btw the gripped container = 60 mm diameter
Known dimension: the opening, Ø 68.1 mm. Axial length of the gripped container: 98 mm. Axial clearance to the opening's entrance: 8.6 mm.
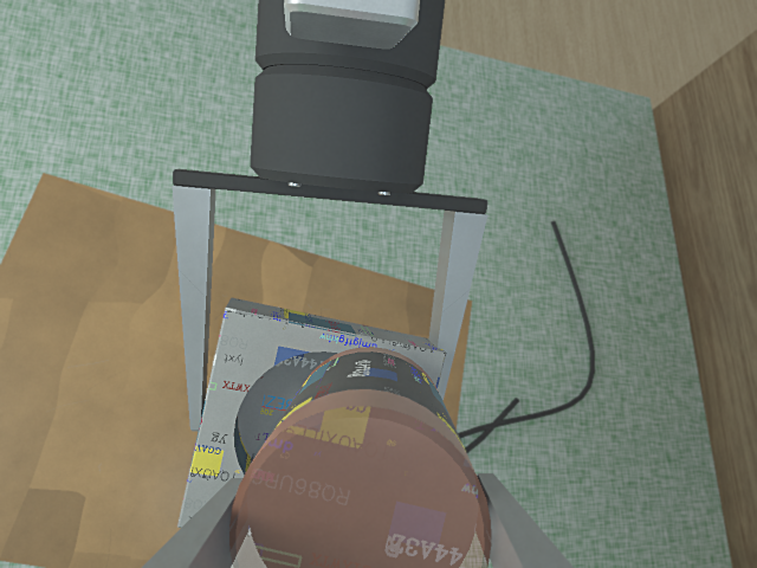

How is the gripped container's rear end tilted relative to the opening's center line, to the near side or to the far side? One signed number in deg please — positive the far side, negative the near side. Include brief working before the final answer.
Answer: If it were straight, the gripped container would be seen about 22° from end-on
It's seen about 15° from end-on
Its rear end leans 22 - 15 = 7° to the near side, so its leading end points to the far side
Answer: -7

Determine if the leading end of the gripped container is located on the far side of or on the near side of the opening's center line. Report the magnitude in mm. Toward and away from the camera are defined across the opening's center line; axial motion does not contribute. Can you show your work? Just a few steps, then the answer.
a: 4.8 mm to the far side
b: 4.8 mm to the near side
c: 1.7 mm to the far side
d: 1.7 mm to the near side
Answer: Leading end at (369,421), opening at (319,433)
Gap along the axis ≈ 8.6 mm
Pushed straight in, it lands at (365,414)
Its miss has a component of 3.9 px to the near side
Scale that way ≈ 2.33 px/mm
Offset = 3.9 / 2.33 = 1.7 mm
Answer: d

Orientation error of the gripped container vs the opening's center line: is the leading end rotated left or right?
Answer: right

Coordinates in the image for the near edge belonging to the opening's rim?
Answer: (295,355)

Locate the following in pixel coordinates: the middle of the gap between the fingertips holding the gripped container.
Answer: (362,500)

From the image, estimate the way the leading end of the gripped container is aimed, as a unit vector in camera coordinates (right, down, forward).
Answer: [0.00, -0.03, 1.00]

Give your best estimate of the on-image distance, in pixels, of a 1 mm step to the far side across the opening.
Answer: 2.3

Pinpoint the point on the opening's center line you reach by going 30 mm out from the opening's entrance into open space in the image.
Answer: (325,465)

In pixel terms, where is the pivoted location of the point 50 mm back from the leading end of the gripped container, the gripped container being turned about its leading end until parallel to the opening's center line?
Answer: (393,479)

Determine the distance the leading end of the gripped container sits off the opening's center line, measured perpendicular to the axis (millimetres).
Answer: 20.1 mm

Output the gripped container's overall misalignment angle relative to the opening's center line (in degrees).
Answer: 11°
